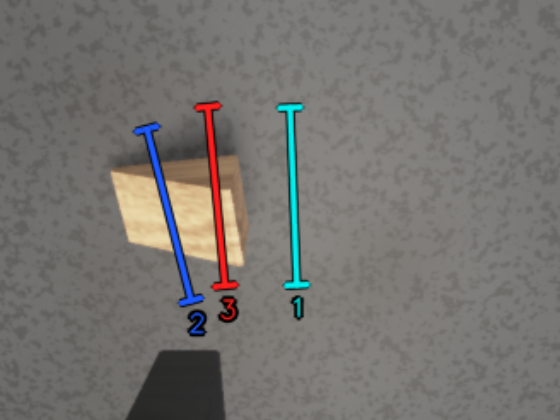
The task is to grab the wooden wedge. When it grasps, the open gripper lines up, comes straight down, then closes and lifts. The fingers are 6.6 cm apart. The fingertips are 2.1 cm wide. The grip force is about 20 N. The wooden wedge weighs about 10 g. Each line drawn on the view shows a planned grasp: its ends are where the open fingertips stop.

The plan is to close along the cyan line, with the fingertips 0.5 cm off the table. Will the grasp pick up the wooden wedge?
No.
